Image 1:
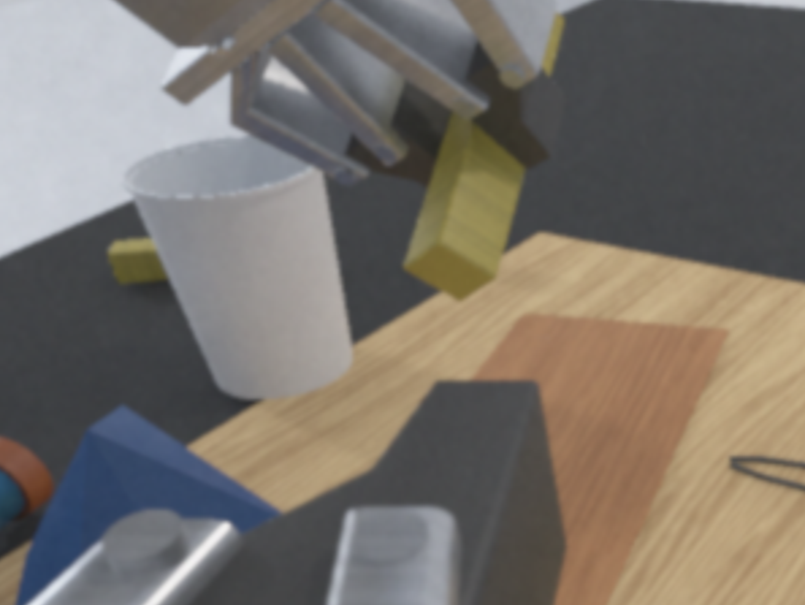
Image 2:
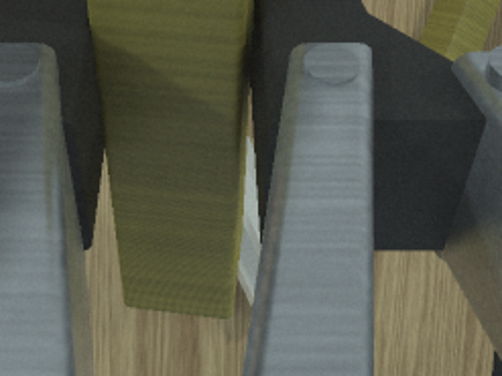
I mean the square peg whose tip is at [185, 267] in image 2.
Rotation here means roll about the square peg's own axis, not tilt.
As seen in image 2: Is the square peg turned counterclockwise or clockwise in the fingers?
clockwise

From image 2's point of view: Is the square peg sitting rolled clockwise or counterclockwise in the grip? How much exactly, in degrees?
clockwise, 8°

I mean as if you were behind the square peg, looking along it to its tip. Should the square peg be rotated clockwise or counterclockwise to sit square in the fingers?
counterclockwise

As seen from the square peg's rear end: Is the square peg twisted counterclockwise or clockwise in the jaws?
clockwise

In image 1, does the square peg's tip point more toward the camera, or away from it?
toward
